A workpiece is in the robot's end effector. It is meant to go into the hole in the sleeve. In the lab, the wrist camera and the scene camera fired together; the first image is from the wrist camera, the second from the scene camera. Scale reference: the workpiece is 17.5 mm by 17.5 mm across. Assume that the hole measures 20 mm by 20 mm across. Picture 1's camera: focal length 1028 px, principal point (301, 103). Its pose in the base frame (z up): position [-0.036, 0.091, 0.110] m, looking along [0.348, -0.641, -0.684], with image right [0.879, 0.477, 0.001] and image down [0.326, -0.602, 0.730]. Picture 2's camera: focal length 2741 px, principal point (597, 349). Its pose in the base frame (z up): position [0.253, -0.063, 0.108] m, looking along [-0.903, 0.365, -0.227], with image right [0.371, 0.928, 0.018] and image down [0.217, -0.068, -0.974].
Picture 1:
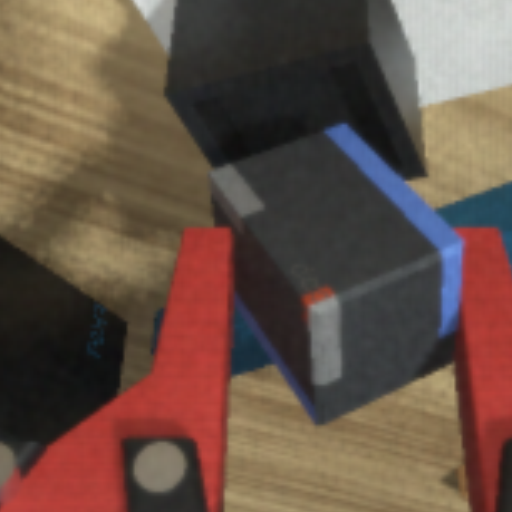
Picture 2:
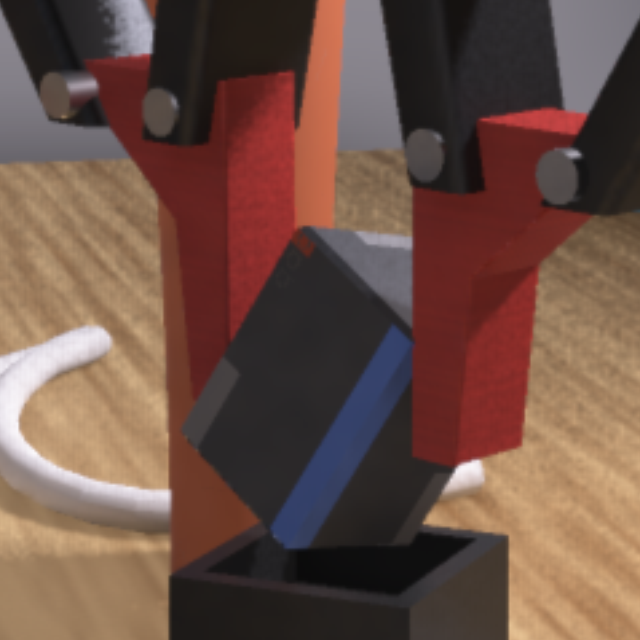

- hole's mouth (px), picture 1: (301, 137)
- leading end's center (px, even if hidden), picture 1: (280, 202)
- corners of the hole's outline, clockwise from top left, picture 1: (191, 103), (355, 61), (404, 169), (255, 202)
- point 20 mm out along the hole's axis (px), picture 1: (301, 278)
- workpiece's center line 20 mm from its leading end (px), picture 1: (367, 309)
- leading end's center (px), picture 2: (293, 492)
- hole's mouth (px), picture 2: (343, 554)
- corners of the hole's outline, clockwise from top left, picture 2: (202, 571), (295, 515), (478, 538), (395, 597)
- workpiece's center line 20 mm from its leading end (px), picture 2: (393, 325)
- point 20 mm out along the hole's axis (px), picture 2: (342, 352)
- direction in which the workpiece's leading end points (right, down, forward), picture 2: [-0.51, 0.80, 0.33]
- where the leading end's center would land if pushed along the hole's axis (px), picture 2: (293, 558)
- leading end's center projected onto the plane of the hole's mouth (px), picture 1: (280, 160)
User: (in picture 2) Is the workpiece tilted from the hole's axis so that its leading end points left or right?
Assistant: left
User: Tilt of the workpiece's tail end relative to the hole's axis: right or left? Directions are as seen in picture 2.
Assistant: right
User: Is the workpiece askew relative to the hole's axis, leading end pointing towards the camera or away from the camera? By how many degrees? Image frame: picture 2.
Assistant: away, 12°
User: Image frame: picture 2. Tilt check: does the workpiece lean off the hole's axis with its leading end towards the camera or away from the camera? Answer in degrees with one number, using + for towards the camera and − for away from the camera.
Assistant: -12
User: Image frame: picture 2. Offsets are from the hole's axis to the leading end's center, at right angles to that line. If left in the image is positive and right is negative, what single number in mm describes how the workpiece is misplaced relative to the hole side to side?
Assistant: +5 mm
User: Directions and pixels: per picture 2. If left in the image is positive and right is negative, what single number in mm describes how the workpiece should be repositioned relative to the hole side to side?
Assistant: -5 mm
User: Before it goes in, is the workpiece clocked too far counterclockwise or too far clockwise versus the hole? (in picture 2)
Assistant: clockwise
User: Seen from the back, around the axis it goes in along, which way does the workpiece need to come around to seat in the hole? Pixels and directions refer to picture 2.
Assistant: Counterclockwise
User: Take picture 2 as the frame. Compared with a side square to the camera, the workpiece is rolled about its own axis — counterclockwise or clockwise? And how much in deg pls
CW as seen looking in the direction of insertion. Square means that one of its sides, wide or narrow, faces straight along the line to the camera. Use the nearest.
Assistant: clockwise, 35°
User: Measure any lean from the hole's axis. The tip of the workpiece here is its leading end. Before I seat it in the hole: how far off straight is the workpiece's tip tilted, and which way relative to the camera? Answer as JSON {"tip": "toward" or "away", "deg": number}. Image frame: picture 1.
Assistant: {"tip": "away", "deg": 14}
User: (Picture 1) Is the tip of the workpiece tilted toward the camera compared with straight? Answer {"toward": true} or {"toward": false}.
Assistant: {"toward": false}
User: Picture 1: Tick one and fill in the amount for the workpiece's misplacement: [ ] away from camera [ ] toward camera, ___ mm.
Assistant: Away from camera, 4 mm
